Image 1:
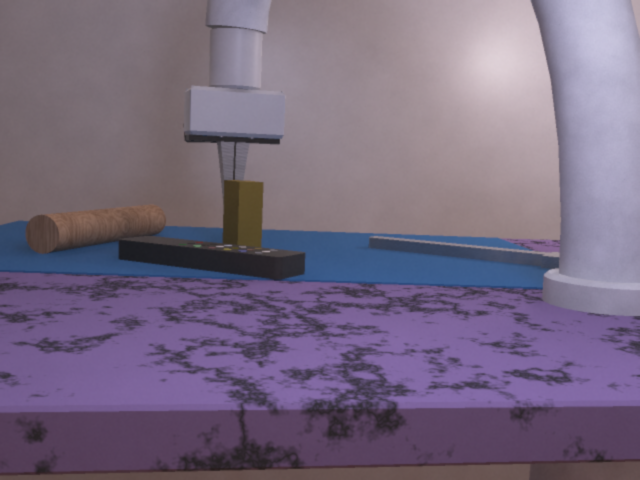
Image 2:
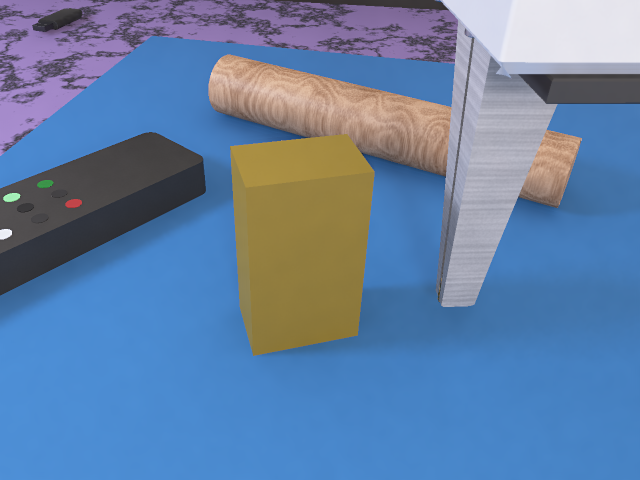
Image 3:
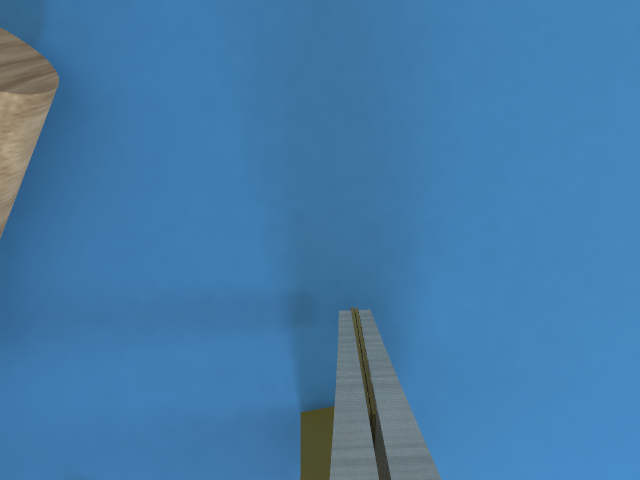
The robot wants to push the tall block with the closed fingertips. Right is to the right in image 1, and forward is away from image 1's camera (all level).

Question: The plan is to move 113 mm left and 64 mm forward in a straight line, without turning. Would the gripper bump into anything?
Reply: Yes.
